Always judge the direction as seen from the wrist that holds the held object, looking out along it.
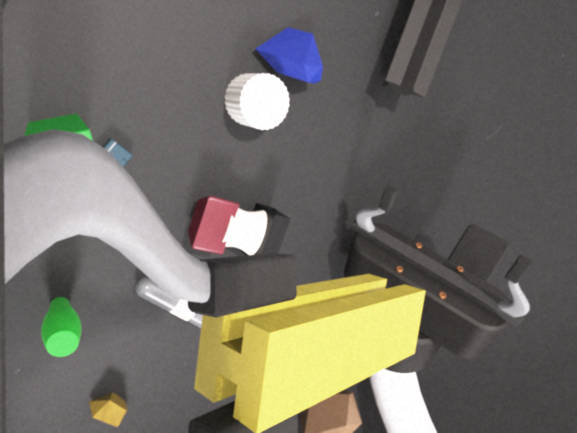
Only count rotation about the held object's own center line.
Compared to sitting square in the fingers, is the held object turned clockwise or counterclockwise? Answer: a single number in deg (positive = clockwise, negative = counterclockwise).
10
